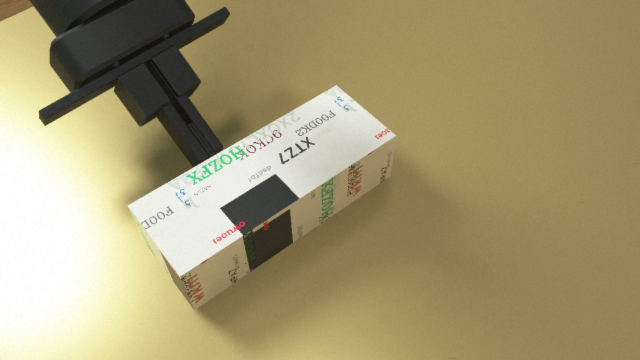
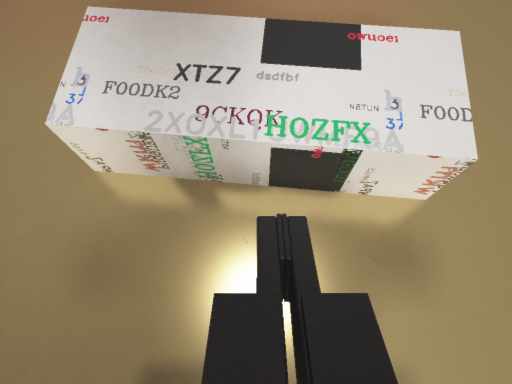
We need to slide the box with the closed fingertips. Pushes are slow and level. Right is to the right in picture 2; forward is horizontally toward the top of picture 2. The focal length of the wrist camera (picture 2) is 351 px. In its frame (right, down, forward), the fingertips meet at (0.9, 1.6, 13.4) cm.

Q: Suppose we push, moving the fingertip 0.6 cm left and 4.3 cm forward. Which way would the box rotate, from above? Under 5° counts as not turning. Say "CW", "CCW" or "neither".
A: neither

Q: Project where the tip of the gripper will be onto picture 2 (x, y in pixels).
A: (264, 135)

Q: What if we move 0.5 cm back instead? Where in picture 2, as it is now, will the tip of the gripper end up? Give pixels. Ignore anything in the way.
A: (280, 247)

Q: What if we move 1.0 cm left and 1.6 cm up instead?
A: (252, 223)

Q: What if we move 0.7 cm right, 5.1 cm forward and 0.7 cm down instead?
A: (292, 128)
